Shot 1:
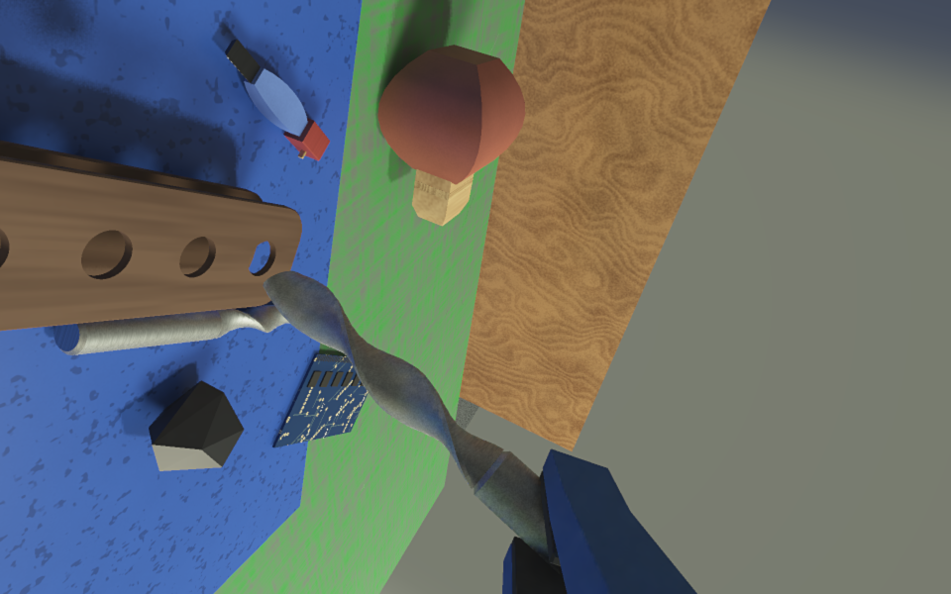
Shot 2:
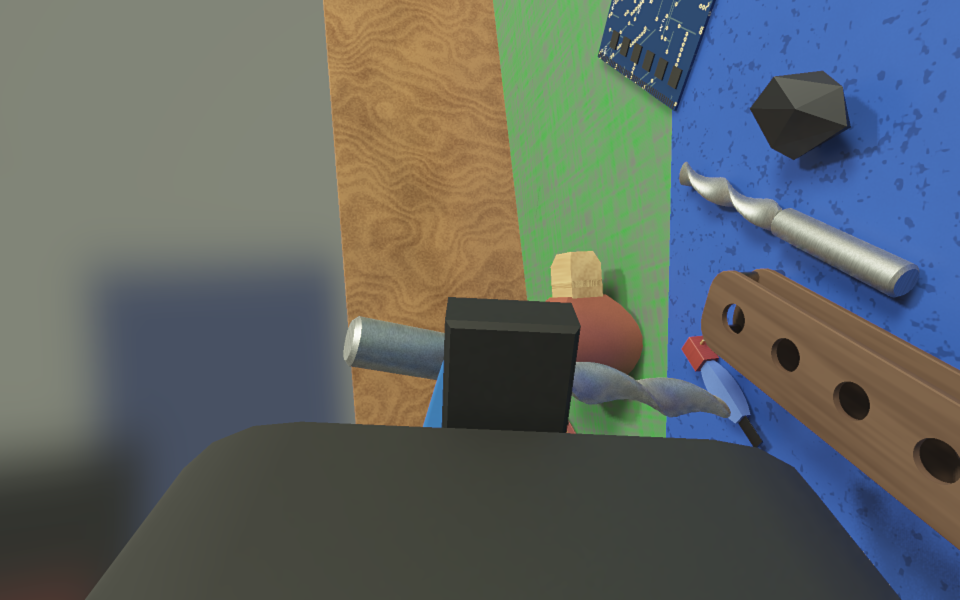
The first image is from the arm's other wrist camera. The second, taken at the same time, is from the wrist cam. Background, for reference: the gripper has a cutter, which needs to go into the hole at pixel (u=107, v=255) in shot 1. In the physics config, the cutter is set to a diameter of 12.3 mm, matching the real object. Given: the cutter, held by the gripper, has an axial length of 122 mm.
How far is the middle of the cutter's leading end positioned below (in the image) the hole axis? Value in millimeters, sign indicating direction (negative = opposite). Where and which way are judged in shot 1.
-13
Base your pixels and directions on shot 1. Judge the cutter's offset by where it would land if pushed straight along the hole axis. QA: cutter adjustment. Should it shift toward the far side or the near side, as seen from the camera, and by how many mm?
Near side, 12 mm
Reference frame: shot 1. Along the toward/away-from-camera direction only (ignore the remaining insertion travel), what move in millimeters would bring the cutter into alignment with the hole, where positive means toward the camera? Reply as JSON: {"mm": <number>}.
{"mm": 12}
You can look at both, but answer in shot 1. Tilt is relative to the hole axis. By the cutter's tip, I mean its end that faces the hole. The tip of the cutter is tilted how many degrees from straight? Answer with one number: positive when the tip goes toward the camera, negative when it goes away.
+7°
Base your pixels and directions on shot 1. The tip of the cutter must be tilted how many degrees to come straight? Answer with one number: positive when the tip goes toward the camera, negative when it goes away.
-7°
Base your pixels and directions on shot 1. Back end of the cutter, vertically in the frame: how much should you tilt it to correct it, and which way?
16°, up
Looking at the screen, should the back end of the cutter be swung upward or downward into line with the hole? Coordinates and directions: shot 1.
upward
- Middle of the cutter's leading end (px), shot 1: x=281, y=279
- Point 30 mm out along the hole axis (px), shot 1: x=203, y=303
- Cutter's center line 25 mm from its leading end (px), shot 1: x=353, y=346
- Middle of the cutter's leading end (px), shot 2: x=717, y=405
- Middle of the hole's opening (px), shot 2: x=850, y=401
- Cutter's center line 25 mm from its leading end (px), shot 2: x=658, y=395
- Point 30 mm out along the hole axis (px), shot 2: x=775, y=413
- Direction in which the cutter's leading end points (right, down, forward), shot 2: [0.90, 0.21, 0.39]
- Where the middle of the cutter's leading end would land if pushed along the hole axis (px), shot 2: x=803, y=393
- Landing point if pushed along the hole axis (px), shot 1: x=170, y=228
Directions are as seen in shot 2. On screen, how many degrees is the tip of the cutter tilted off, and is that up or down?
13°, down
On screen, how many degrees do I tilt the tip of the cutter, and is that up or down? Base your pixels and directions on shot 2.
13°, up
